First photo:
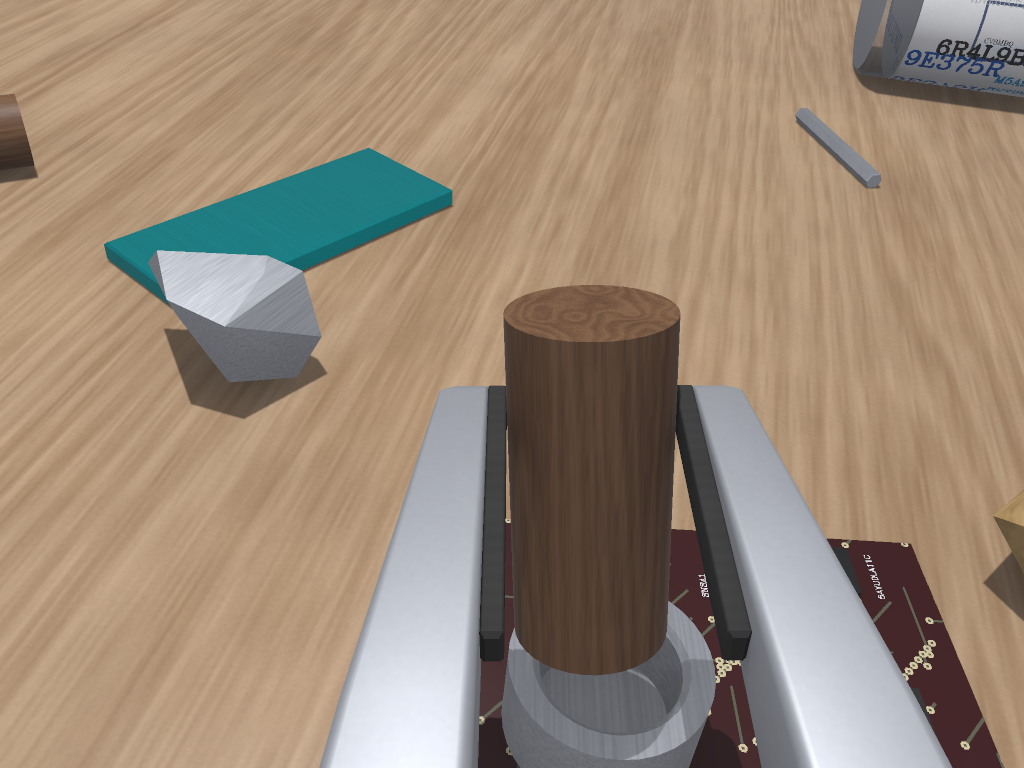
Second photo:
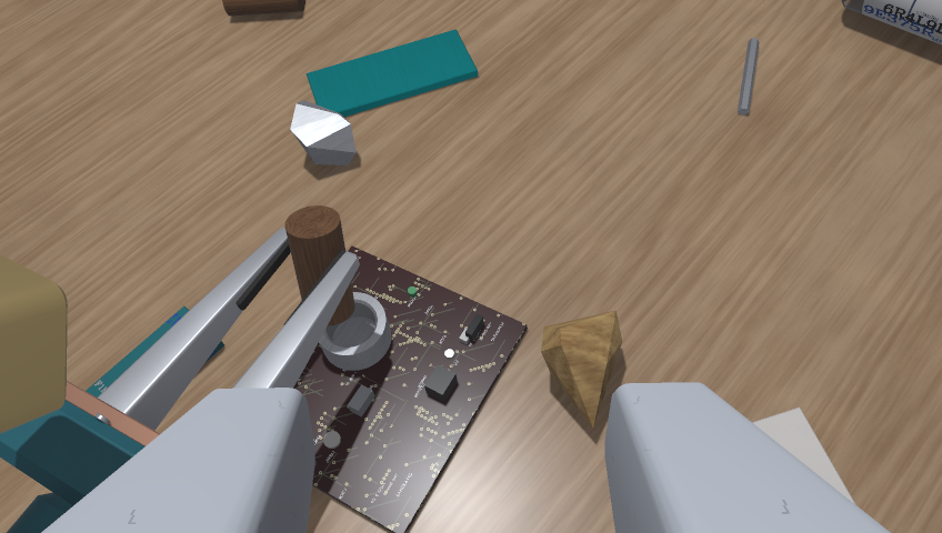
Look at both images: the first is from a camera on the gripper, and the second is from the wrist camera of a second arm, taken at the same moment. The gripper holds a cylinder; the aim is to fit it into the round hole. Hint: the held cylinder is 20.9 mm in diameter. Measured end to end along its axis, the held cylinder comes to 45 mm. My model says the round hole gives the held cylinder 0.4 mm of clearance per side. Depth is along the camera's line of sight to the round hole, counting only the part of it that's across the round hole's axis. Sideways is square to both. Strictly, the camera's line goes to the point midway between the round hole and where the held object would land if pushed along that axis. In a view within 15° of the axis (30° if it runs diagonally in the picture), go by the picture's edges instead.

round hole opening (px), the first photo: (611, 661)
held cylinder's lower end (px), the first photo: (590, 623)
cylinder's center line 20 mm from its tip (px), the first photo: (590, 497)
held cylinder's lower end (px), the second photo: (329, 308)
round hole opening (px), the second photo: (350, 322)
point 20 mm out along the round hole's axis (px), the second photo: (340, 299)
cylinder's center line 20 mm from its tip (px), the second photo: (322, 272)
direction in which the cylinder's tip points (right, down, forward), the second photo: [0.03, 0.76, 0.64]
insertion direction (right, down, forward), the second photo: [0.08, 0.55, 0.83]
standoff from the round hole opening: 0.013 m
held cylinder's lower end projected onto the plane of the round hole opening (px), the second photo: (336, 323)
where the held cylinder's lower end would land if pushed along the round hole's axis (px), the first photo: (579, 677)

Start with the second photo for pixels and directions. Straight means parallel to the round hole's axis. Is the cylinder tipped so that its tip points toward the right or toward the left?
Its tip points toward the left.

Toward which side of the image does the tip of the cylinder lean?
Left

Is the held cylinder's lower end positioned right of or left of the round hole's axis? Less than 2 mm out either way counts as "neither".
left

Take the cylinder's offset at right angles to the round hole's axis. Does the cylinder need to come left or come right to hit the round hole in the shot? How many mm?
Right, 5 mm

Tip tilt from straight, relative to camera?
14° toward the camera.

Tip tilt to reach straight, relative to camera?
14° away from the camera.
